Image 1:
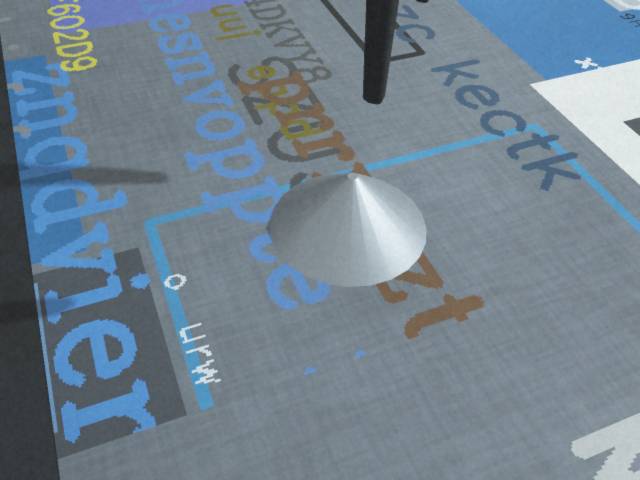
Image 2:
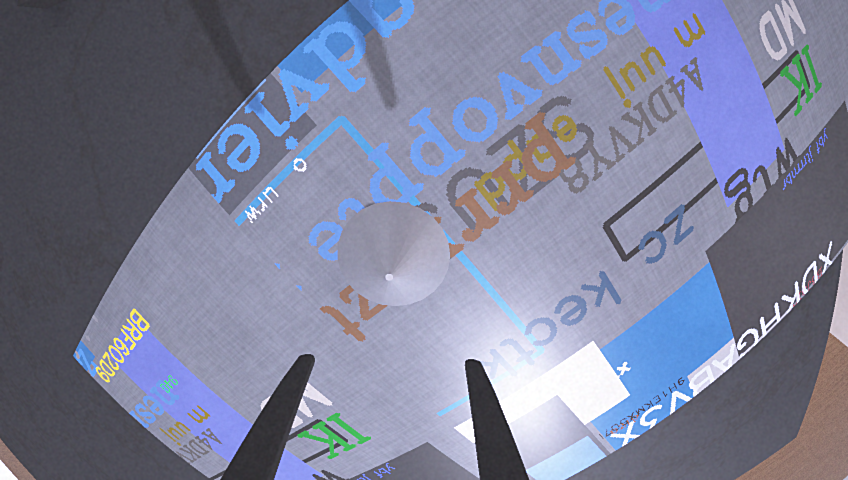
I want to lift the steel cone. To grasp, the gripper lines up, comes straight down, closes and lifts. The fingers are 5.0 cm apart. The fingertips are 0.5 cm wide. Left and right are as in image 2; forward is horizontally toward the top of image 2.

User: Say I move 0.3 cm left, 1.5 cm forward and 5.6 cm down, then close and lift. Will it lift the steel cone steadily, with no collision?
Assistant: No

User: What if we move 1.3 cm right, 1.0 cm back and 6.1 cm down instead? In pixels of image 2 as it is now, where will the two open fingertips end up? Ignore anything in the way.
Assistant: (374, 299) and (479, 300)

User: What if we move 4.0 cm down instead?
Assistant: (337, 301) and (456, 303)

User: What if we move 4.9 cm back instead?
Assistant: (334, 450) and (457, 454)
